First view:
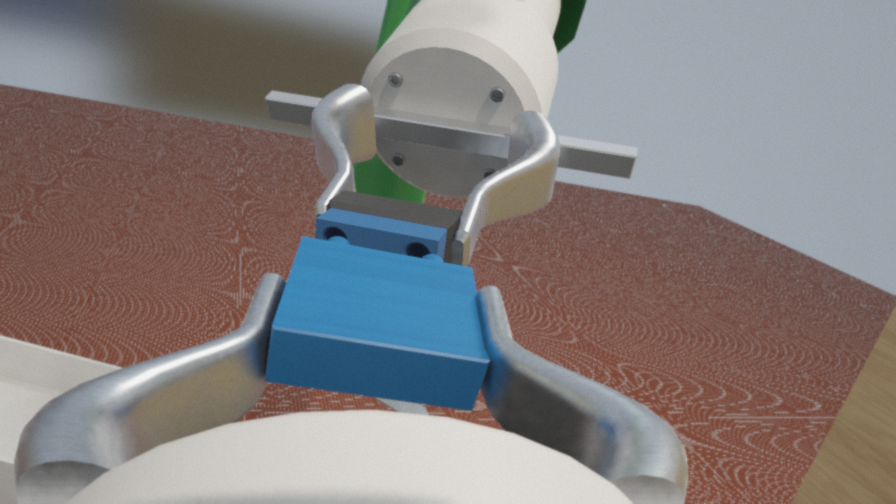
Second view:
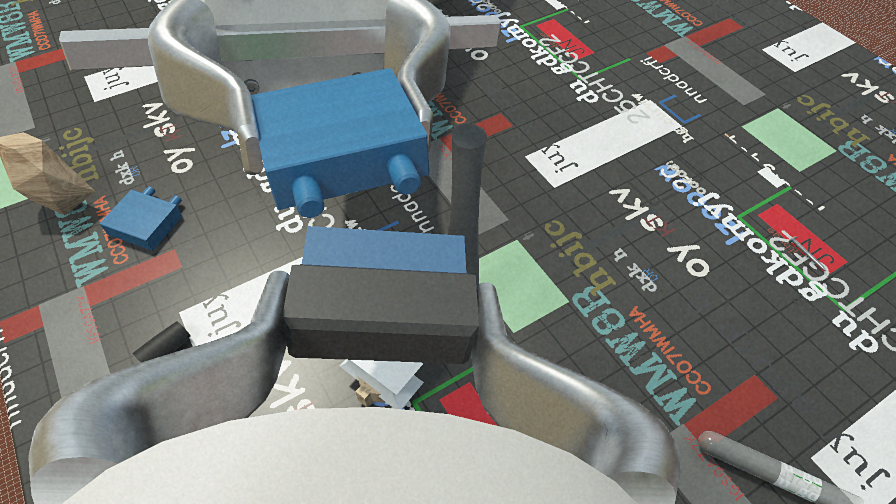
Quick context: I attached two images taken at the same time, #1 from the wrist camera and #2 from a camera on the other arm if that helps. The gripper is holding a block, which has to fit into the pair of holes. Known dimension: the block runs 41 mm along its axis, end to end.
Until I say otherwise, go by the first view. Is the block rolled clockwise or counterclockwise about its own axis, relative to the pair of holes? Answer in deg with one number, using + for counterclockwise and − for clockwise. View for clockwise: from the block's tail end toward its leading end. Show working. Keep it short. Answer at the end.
Across its leading end, its midline runs from [325, 244] to [443, 266]
Matched to the pair of holes, that would run from [324, 251] to [444, 259]
So it's rolled about 8° clockwise
Answer: -8
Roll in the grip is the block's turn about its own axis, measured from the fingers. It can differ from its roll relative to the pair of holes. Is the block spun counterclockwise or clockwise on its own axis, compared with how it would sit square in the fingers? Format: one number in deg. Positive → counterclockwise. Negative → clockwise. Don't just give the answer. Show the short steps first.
Across its leading end, its midline runs from [325, 244] to [443, 266]
Square in the fingers, that would run from [324, 251] to [444, 259]
So it's rolled about 8° clockwise
Answer: -8
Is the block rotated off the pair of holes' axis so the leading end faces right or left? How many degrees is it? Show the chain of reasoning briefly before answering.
Leading end at [385, 255]
30 mm back along its center line: [380, 333]
If it were straight, that would be at [334, 311]
The difference has a component of 42.2 px right
At about 5.21 px/mm, that's 42.2 / 5.21 = 8.1 mm
Its tail end leans asin(8.1 / 30) = 16° that way, so its leading end points left
Answer: 16 degrees left
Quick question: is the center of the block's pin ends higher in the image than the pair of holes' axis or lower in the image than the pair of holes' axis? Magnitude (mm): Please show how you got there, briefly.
Leading end at [385, 255], pair of holes at [374, 248]
Gap along the axis ≈ 10.7 mm
Pushed straight in, it lands at [398, 240]
Its miss has a component of 9.6 px toward the top of the picture
Scale that way ≈ 3.83 px/mm
Offset = 9.6 / 3.83 = 2.5 mm
Answer: 2.5 mm higher
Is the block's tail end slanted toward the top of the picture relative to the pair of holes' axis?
no
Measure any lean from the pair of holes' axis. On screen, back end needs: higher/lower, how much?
Higher, 9°
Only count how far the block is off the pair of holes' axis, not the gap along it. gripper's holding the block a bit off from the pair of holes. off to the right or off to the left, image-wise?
to the right
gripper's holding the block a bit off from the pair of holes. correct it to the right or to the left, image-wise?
to the left
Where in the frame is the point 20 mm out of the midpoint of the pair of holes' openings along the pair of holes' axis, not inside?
[344, 278]
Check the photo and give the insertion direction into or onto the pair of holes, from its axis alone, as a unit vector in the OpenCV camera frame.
[0.21, -0.33, 0.92]
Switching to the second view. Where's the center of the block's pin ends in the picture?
[361, 197]
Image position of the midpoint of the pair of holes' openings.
[386, 246]
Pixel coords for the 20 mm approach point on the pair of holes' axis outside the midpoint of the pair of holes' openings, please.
[389, 180]
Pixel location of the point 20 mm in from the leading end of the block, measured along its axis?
[342, 145]
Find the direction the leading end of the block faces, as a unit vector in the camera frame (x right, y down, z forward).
[0.32, 0.68, -0.66]
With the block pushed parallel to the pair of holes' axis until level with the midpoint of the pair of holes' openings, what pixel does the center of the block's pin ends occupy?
[357, 235]
